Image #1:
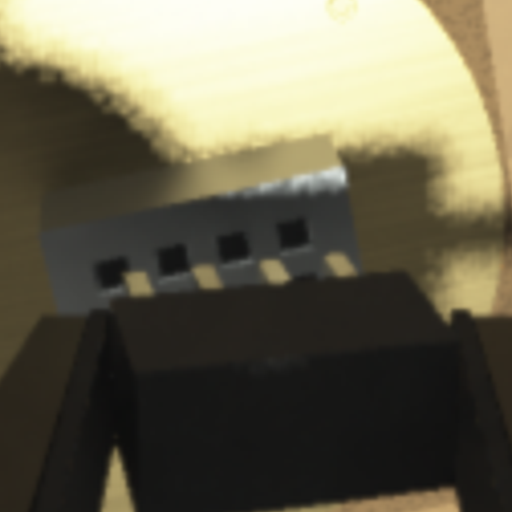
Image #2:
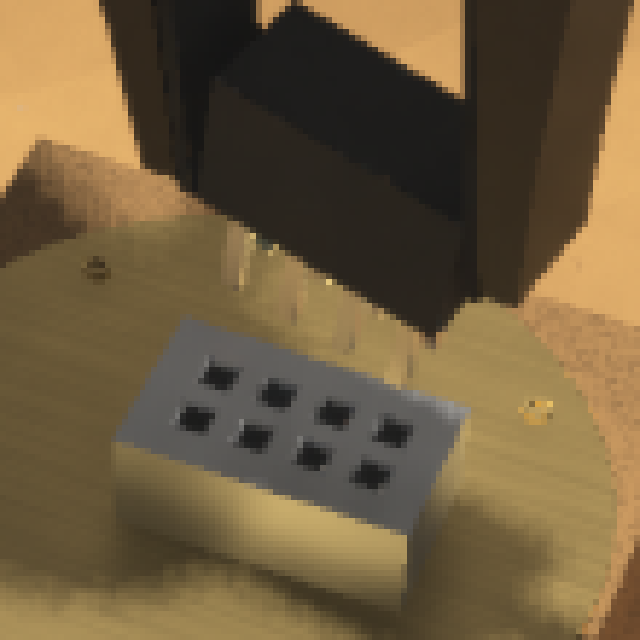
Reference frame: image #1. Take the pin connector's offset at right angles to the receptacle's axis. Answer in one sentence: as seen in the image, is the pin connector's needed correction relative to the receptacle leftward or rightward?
Its needed correction is leftward.

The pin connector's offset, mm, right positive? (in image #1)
3 mm

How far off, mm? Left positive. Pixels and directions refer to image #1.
-3 mm

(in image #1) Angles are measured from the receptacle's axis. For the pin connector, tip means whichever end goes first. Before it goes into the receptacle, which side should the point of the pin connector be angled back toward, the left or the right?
It should be angled back toward the right.

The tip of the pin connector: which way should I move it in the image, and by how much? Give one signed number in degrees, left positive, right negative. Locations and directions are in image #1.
-7°

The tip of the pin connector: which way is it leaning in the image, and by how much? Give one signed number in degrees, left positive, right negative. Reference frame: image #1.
7°

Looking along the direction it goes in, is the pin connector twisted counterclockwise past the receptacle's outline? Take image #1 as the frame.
No.

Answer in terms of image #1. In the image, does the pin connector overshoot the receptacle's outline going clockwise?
Yes.

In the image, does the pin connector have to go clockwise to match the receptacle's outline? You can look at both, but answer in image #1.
No.

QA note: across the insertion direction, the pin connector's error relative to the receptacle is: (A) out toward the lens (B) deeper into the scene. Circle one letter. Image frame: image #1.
A

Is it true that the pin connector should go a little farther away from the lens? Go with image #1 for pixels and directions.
Yes

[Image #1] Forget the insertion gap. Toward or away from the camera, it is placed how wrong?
Too much toward the camera
